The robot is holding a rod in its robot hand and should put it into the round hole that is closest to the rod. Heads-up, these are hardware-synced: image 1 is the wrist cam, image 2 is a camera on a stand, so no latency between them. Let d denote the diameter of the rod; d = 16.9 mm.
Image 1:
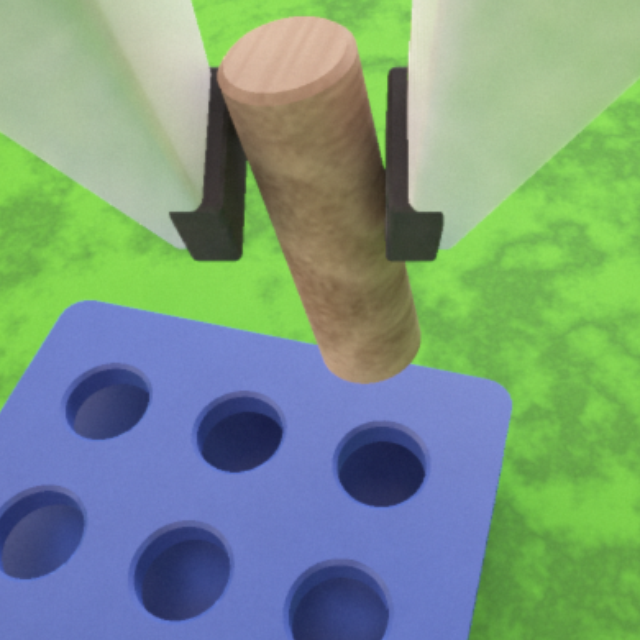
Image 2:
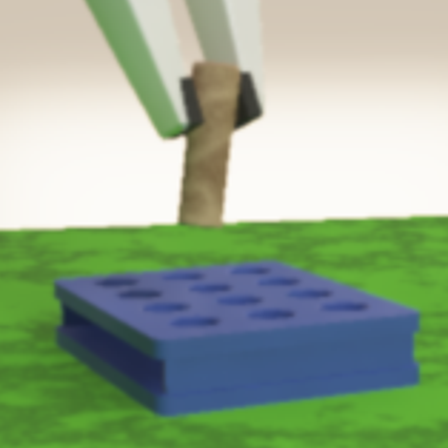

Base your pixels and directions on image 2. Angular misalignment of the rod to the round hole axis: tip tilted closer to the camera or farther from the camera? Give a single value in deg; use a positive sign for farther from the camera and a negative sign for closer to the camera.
-4
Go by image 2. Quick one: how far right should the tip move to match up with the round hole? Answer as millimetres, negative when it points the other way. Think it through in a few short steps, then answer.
Tip at [199, 226], round hole at [193, 321]
Gap along the axis ≈ 34.5 mm
Pushed straight in, it lands at [201, 322]
Its miss has a component of 7.4 px right
Scale that way ≈ 2.82 px/mm
Offset = 7.4 / 2.82 = 2.6 mm
So: -2.6
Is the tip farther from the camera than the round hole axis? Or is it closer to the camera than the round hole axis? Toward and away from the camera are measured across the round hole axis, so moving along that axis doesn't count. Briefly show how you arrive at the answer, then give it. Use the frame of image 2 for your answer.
Image 2: tip at [199, 226], round hole at [193, 321]
Image 1: tip at [371, 344], round hole at [381, 463]
Let g be the gap along the axis, d the offset away from image 2's camera, and s the offset to the right in image 2
s ≈ 2.6 mm
In image 2 it looks 33.3 mm out along the axis: 0.98 g + 0.2 d = 33.3
In image 1 it looks 19.4 mm out along the axis: 0.47 g - 0.69 d + 0.55 s = 19.4
Solving: g = 34.5 mm, d = -2.5 mm
So: closer
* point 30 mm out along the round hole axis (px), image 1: [376, 377]
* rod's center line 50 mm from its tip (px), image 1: [299, 104]
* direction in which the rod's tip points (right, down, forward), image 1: [0.19, 0.64, 0.75]
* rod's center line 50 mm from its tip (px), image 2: [214, 84]
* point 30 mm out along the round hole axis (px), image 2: [192, 238]
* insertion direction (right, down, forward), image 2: [0.02, 0.99, 0.12]
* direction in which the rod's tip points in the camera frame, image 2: [-0.11, 0.99, 0.04]
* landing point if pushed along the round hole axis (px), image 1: [377, 447]
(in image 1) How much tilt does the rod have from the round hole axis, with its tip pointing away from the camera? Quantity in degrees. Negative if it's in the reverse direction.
-1
